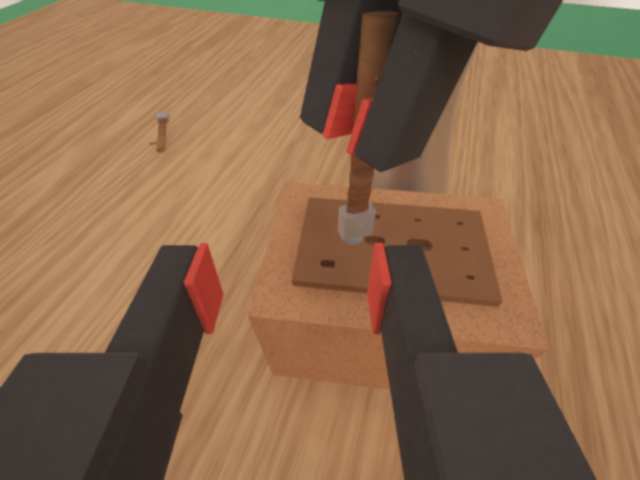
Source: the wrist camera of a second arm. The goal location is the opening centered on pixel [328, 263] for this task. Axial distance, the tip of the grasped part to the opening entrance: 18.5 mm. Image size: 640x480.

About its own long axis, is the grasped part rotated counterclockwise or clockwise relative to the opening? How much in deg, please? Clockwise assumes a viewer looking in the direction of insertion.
Counterclockwise, 24°
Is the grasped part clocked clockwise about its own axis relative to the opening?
No
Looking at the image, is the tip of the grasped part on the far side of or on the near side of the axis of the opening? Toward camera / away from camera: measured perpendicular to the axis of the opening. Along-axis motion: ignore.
Near side
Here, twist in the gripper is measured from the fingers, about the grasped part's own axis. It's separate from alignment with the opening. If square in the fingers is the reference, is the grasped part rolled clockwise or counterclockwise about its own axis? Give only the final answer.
Clockwise
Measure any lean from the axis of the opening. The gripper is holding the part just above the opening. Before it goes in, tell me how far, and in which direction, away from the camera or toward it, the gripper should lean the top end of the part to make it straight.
6 degrees, toward the camera
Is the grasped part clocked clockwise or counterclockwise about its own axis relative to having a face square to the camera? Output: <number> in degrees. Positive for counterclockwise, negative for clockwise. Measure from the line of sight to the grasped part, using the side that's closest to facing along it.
26
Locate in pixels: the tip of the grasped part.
x=353, y=241
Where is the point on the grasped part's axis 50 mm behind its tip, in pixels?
x=368, y=119
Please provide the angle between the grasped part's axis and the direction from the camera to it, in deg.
44°
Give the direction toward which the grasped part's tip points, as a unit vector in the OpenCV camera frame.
[-0.01, 0.70, 0.72]
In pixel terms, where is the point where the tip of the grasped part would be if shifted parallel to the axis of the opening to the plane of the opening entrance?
x=350, y=267
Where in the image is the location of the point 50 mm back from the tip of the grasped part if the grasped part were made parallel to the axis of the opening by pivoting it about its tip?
x=366, y=128
